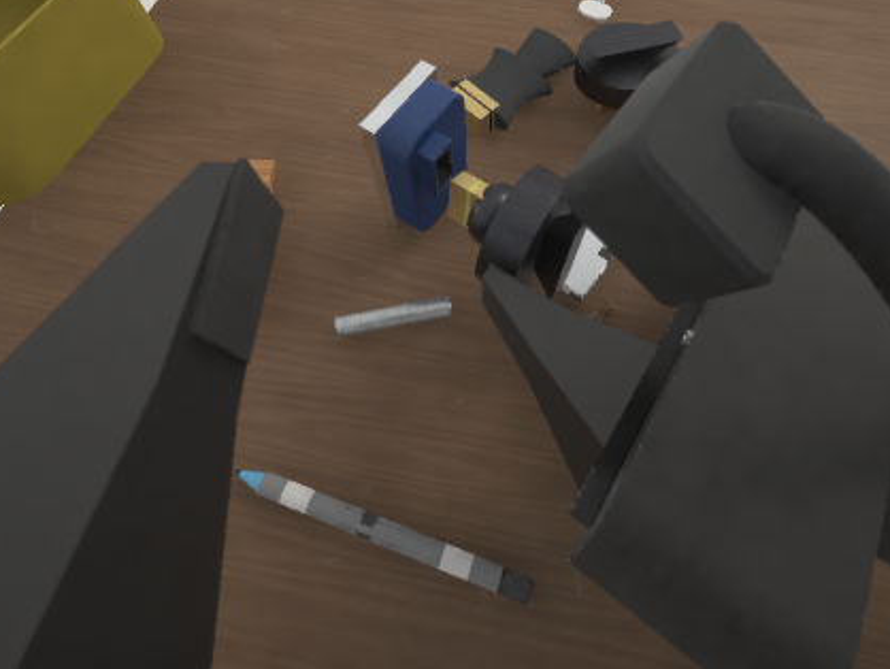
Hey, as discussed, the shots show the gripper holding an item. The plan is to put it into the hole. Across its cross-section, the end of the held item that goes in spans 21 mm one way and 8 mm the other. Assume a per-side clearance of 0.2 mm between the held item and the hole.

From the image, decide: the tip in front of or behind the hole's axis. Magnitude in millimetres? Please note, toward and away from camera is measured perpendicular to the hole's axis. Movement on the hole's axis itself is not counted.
Unclear from this view: somewhere between 11.0 mm in front and 0.0 mm. I'd look again from closer, or from another side.
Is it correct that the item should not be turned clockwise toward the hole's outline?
Yes
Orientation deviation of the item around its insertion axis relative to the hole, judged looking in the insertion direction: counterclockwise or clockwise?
clockwise
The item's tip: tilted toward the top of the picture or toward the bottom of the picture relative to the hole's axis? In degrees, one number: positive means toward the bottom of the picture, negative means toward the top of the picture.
-1
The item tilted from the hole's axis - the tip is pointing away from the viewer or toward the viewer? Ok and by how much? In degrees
1 degree away
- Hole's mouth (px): (444, 169)
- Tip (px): (455, 191)
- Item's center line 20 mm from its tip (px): (501, 219)
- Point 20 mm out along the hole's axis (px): (489, 194)
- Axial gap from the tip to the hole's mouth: 9.1 mm
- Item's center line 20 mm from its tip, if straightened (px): (502, 218)
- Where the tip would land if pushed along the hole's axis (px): (434, 180)
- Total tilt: 1 degree
